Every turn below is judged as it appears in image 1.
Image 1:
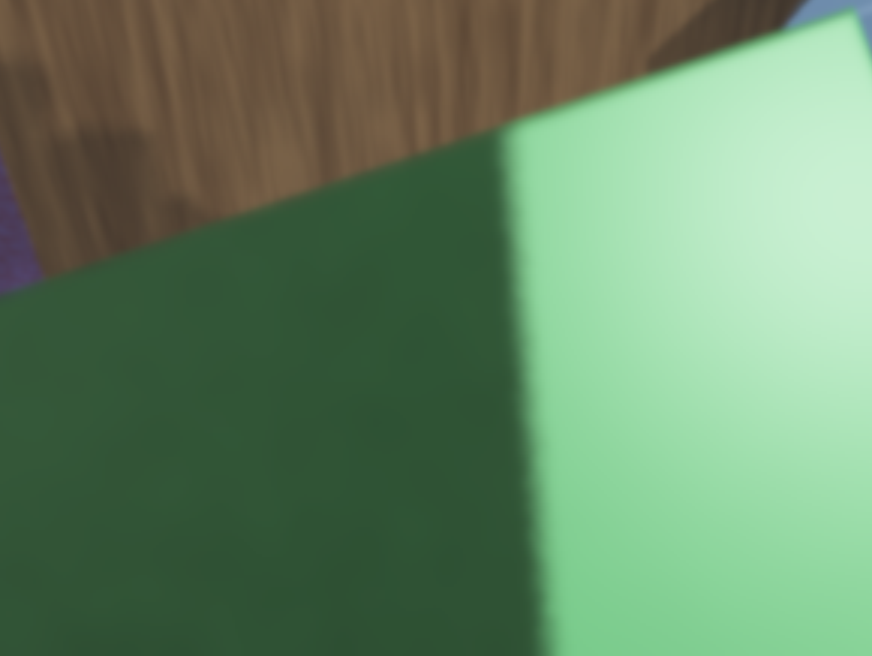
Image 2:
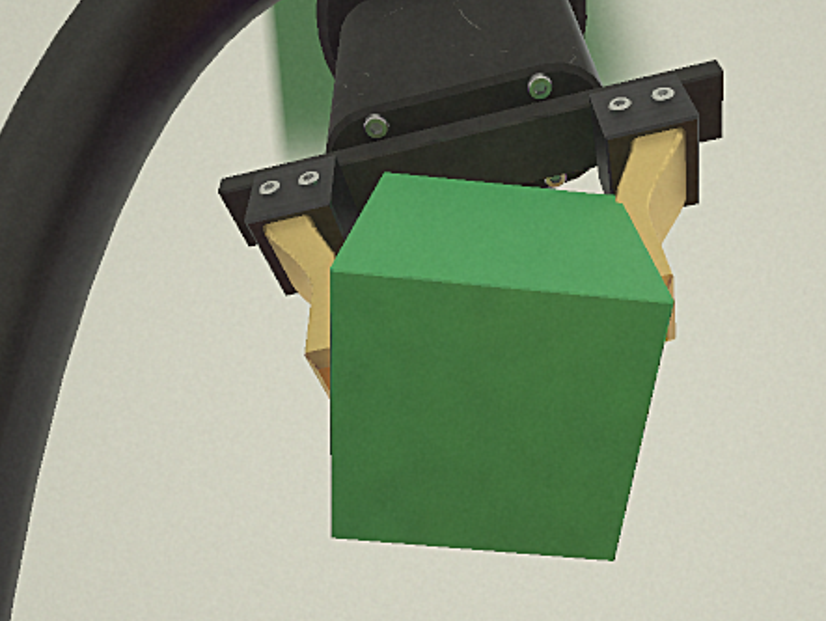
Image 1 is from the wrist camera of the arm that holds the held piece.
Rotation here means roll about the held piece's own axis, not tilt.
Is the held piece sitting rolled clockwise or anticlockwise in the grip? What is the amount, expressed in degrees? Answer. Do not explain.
18.4° anticlockwise
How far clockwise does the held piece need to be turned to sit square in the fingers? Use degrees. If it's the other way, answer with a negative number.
18.4
